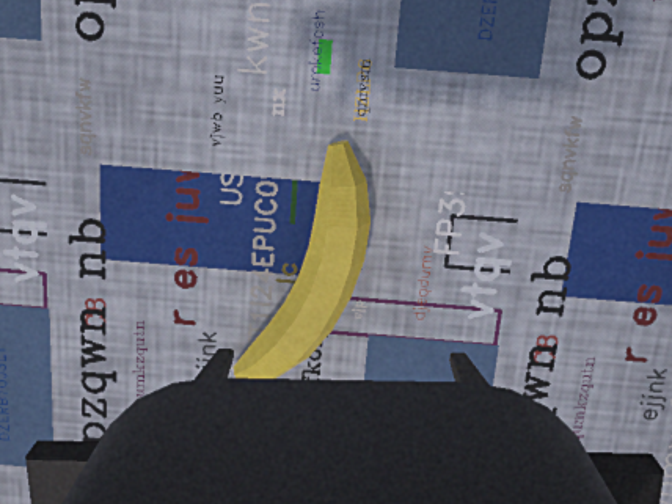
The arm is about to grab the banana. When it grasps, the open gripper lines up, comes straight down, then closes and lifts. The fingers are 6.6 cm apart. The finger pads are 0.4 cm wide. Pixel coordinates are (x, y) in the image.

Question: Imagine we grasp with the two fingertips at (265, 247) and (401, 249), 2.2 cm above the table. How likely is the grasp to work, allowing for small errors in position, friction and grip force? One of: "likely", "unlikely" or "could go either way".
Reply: could go either way
